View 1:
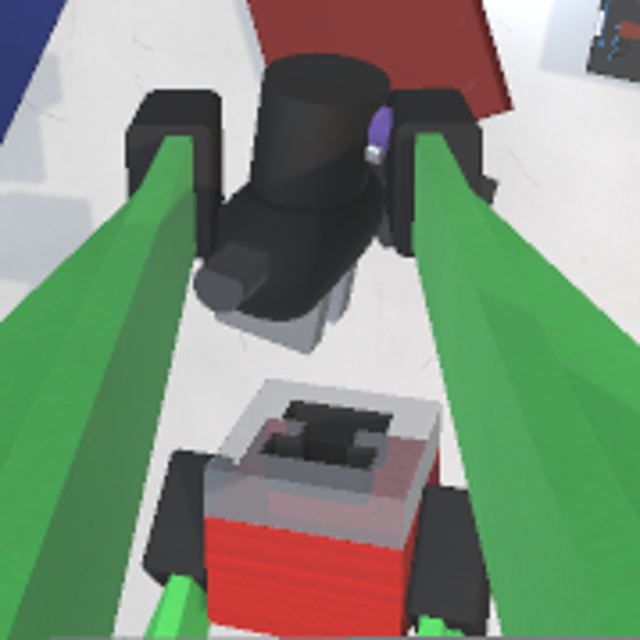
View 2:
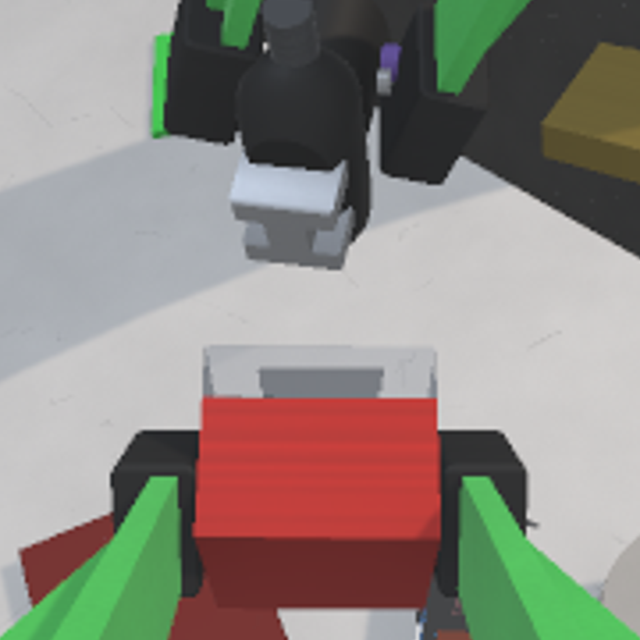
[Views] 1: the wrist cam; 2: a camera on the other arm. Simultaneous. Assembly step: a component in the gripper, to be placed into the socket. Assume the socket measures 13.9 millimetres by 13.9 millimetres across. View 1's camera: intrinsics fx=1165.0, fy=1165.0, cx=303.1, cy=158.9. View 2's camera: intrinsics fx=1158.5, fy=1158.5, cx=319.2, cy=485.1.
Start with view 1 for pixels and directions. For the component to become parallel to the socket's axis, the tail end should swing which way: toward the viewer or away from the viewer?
away
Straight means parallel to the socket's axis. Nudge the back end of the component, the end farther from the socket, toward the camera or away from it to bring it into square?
Away from it
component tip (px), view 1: (281, 317)
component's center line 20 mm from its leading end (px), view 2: (319, 112)
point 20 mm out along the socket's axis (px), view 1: (328, 300)
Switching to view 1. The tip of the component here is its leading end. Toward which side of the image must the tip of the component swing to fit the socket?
Right
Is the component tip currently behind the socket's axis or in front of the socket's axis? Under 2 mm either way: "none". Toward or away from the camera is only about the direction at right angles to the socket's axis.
in front
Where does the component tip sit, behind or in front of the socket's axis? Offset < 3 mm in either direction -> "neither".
in front
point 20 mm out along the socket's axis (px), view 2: (323, 263)
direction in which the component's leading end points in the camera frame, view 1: [-0.17, 0.91, 0.38]
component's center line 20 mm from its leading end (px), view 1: (308, 178)
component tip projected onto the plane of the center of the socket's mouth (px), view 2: (283, 373)
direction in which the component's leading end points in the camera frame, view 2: [-0.21, 0.92, -0.34]
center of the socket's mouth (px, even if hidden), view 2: (321, 396)
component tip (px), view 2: (286, 238)
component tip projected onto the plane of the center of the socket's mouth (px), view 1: (283, 451)
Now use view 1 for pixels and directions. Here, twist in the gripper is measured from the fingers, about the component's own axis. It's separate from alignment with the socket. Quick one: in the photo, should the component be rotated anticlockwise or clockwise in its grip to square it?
It should be rotated anticlockwise in its grip.
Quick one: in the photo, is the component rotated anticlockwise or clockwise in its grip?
It's rotated clockwise in its grip.
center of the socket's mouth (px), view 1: (328, 433)
